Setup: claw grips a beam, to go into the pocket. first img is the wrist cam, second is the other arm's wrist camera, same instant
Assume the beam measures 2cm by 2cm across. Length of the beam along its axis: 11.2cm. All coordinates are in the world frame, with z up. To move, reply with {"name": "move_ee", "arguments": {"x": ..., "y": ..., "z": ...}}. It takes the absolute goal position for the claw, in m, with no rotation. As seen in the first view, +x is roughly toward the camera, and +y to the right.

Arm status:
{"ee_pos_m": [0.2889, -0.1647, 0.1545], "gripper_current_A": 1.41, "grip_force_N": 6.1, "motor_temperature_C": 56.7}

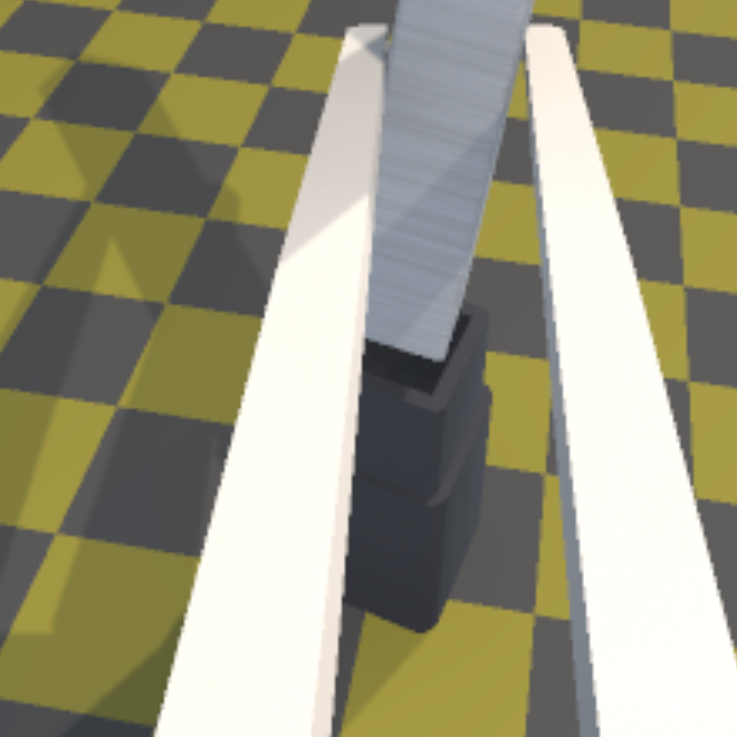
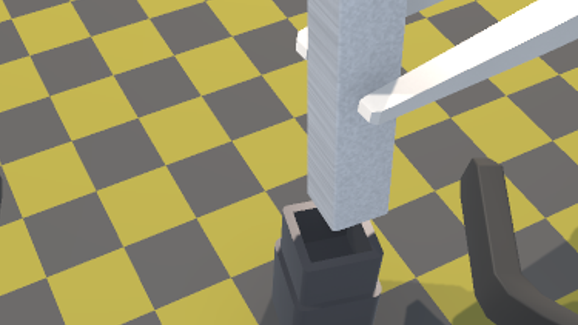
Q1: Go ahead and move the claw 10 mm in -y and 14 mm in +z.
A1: {"name": "move_ee", "arguments": {"x": 0.2889, "y": -0.1747, "z": 0.1685}}
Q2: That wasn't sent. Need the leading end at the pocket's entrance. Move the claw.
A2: {"name": "move_ee", "arguments": {"x": 0.2840, "y": -0.1647, "z": 0.1423}}
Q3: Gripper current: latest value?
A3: 1.41 A
